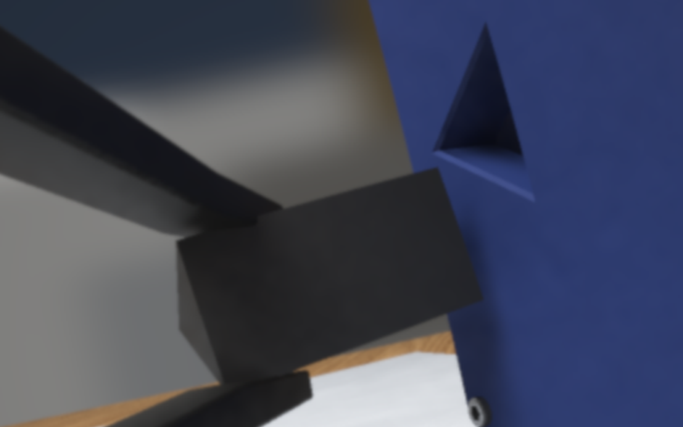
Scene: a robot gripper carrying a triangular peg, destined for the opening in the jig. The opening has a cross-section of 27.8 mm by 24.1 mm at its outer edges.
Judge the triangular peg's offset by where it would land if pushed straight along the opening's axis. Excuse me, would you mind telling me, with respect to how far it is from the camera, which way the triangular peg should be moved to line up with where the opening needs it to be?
Nearer the camera
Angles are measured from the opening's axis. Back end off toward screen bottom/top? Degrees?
Toward screen bottom, 6°
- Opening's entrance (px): (481, 125)
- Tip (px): (441, 240)
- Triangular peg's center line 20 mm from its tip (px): (343, 272)
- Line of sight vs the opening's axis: 55°
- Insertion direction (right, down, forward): [0.90, -0.21, 0.38]
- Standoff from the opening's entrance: 4.7 mm
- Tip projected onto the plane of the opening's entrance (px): (463, 236)
